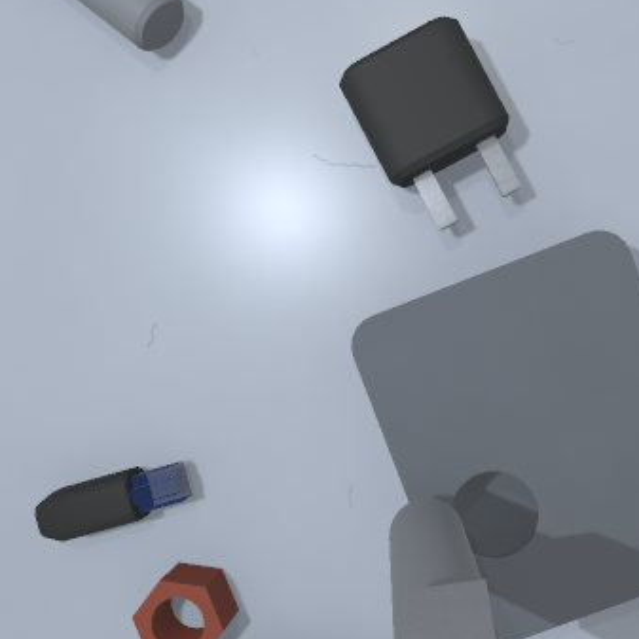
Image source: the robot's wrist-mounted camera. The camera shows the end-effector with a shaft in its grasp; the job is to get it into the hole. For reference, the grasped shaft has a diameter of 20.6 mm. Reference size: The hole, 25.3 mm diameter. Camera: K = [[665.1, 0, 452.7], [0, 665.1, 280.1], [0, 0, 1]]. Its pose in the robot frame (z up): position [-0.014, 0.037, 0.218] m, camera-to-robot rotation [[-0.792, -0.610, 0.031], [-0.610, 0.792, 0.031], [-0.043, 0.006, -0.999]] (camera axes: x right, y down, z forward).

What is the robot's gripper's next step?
Swing the shaft's back end 9 deg to the left, pivoting on its tip. Move the shaft 19 mm to the right and 4 mm nearer to the camera. Then push it straight in.
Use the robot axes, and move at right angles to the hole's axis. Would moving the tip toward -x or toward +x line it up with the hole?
-x
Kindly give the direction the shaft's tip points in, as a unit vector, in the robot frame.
[0.12, 0.10, -0.99]
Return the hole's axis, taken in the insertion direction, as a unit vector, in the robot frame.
[0.00, 0.00, -1.00]
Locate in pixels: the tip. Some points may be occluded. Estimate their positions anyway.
(426, 532)
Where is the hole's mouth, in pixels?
(494, 514)
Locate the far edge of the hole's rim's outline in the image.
(490, 557)
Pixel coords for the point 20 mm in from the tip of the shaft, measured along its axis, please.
(431, 562)
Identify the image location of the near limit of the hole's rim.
(498, 471)
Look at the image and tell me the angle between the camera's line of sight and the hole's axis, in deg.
20
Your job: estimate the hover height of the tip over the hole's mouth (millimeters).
9
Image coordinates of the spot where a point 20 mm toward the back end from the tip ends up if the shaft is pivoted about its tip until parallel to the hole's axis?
(419, 563)
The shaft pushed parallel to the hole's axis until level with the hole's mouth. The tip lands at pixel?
(428, 521)
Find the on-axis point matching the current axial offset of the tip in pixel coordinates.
(495, 525)
